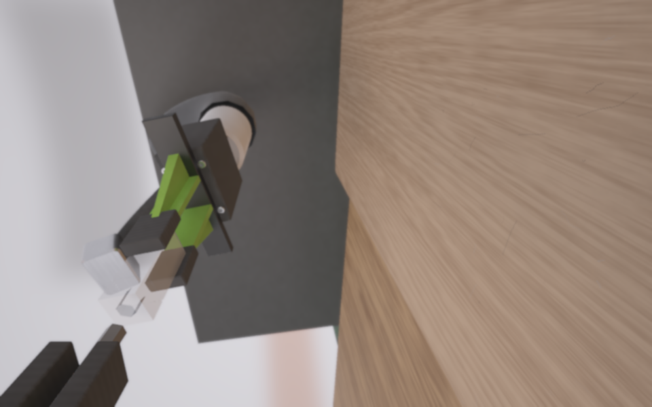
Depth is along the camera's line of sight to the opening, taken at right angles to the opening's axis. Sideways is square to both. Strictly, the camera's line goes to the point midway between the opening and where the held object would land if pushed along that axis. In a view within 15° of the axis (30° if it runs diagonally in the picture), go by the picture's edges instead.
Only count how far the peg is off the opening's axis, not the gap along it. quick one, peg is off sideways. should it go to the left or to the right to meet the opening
to the left

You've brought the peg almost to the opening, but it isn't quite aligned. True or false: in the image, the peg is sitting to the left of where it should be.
False
